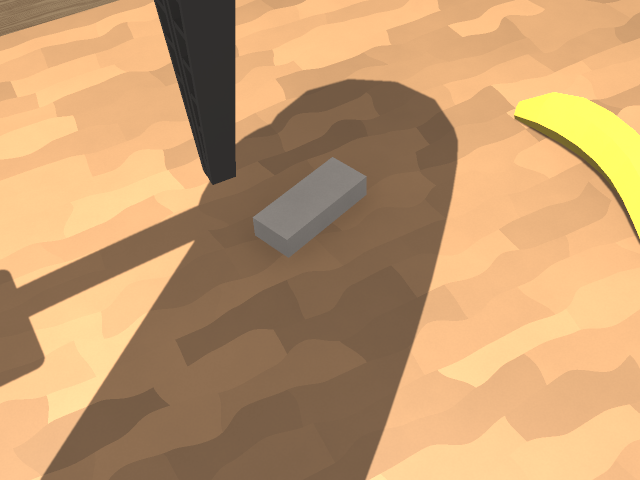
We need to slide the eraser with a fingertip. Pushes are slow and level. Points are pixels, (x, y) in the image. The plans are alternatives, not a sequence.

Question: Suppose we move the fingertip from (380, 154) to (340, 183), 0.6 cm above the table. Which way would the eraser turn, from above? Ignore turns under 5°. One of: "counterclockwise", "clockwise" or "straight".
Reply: straight

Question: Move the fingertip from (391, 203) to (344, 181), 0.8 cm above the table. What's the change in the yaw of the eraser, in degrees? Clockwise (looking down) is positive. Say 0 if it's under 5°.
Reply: -24

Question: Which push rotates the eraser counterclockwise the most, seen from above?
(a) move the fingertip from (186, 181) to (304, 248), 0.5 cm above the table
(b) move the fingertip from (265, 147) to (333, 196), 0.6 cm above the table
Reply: (a)
